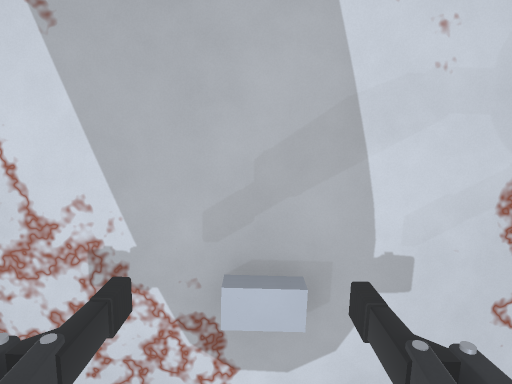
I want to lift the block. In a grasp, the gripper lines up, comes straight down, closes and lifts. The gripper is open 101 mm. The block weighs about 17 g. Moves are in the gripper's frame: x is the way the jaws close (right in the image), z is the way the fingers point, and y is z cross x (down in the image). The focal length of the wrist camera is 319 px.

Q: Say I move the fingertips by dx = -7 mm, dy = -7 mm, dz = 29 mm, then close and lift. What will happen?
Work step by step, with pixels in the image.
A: Open fingertips: (138, 257) and (321, 260)
Their height above the table: 8 mm
Way in: clear.
Between the pads: nothing. They close 5 mm to the side of it.
Answer: The fingers miss it, and close on air.

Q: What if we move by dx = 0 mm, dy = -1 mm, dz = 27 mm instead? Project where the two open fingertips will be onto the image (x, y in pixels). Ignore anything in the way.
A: (150, 269) and (334, 273)

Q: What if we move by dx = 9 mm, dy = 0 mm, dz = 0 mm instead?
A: (152, 294) and (369, 299)

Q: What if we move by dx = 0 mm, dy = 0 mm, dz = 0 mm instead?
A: (132, 294) and (349, 299)
